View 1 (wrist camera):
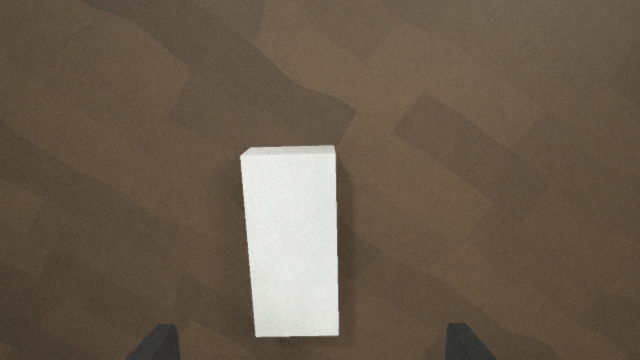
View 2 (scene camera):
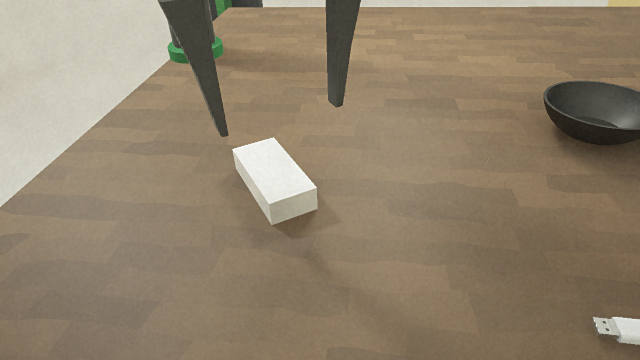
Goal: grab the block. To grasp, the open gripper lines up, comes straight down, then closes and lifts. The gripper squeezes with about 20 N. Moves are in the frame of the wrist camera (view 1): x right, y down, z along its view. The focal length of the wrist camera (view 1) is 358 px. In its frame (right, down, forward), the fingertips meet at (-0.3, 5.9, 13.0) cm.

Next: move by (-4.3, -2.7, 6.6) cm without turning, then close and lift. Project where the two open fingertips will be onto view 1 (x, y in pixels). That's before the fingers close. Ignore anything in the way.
(148, 239) and (324, 238)

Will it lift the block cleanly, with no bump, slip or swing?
No.
